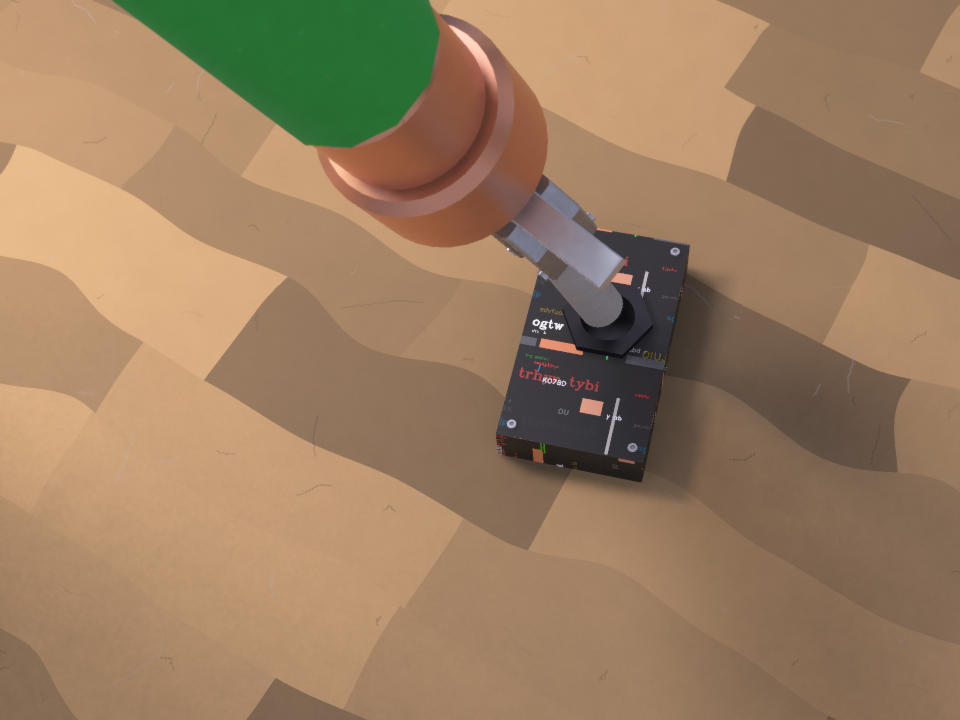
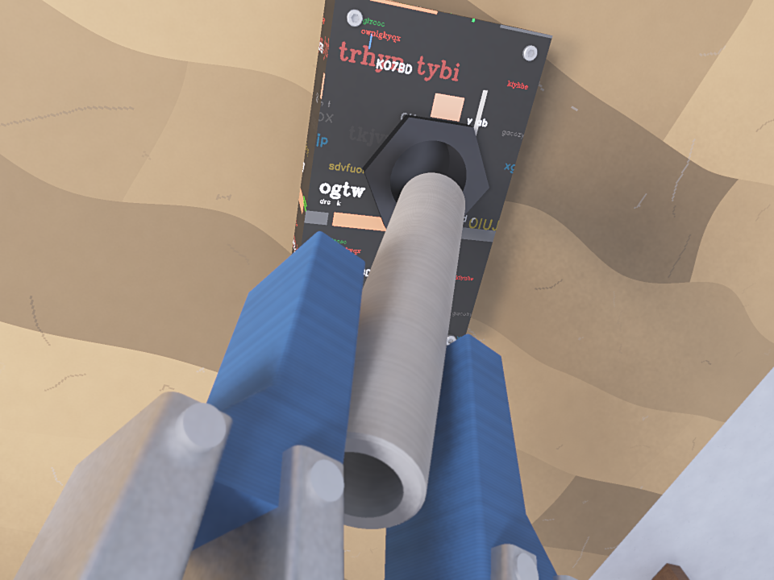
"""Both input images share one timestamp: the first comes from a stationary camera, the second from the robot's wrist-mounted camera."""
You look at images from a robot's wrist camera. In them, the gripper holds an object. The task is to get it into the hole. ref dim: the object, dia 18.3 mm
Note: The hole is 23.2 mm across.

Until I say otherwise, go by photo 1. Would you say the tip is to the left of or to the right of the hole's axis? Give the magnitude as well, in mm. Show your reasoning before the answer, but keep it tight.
Tip at (601, 307), hole at (607, 316)
Gap along the axis ≈ 12.4 mm
Pushed straight in, it lands at (601, 322)
Its miss has a component of 5.8 px to the left
Scale that way ≈ 2.39 px/mm
Offset = 5.8 / 2.39 = 2.4 mm
=> 2.4 mm left

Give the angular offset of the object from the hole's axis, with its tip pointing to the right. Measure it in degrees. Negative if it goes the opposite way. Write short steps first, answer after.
Tip at (601, 307)
30 mm back along its center line: (574, 273)
If it were straight, that would be at (602, 269)
The difference has a component of 27.8 px to the left
At about 2.53 px/mm, that's 27.8 / 2.53 = 11.0 mm
Its tail end leans asin(11.0 / 30) = 22° that way, so its tip points to the right
=> 22

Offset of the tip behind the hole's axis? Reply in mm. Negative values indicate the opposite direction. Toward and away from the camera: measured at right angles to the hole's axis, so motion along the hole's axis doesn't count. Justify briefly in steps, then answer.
Photo 1: tip at (601, 307), hole at (607, 316)
Photo 2: tip at (432, 204), hole at (428, 179)
Let g be the gap along the axis, d the offset away from photo 1's camera, and s the offset to the right in photo 1
s ≈ -2.4 mm
In photo 1 it looks 3.6 mm out along the axis: 0.49 g + 0.87 d = 3.6
In photo 2 it looks 5.7 mm out along the axis: 0.41 g - 0.69 d + 0.59 s = 5.7
Solving: g = 12.5 mm, d = -2.9 mm
=> -2.9

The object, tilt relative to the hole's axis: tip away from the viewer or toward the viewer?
away
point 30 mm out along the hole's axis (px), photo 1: (608, 279)
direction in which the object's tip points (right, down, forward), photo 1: [0.42, 0.42, 0.80]
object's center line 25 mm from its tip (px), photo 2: (421, 243)
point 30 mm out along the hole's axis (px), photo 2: (461, 217)
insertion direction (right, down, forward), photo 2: [-0.21, -0.47, 0.86]
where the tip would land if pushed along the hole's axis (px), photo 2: (420, 190)

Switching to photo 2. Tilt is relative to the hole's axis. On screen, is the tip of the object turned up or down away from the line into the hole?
up

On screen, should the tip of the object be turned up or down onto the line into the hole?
down
